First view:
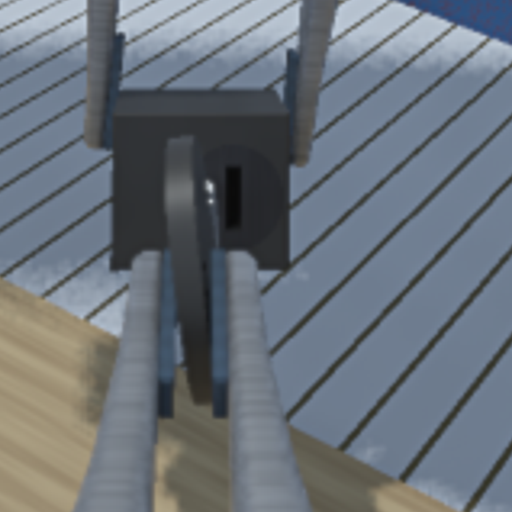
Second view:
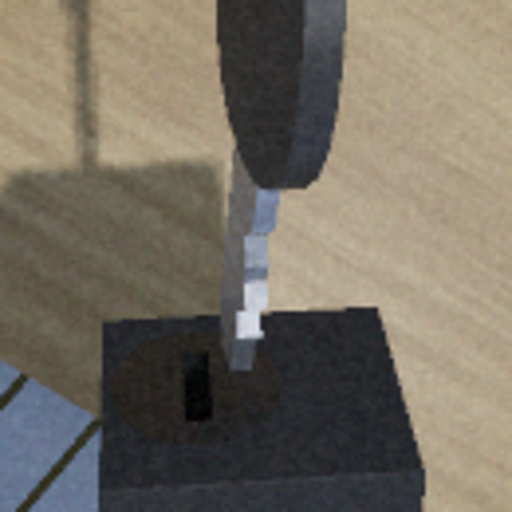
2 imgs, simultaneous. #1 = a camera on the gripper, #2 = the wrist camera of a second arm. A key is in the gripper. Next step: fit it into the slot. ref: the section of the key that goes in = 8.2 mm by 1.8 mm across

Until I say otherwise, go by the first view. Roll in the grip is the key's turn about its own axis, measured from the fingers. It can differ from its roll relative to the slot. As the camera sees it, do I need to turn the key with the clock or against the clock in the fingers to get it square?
with
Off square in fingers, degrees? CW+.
-8°
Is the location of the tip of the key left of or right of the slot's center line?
left
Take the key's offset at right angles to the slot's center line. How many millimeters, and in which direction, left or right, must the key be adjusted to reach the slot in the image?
3 mm, right
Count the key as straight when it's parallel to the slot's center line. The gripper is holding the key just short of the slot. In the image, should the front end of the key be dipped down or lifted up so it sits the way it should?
up
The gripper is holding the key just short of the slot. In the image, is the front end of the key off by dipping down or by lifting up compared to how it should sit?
down
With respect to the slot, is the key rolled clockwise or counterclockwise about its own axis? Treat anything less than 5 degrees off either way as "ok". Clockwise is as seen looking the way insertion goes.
counterclockwise
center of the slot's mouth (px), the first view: [233, 197]
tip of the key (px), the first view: [209, 200]
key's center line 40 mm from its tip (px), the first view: [192, 281]
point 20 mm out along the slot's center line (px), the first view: [241, 237]
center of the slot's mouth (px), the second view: [196, 385]
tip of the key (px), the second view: [237, 360]
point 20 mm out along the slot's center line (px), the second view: [194, 176]
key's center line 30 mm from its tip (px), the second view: [269, 37]
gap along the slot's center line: 0.003 m
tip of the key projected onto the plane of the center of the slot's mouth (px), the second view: [237, 385]
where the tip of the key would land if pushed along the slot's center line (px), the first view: [209, 195]
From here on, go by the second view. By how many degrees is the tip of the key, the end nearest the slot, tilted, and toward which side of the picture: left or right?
4° to the left
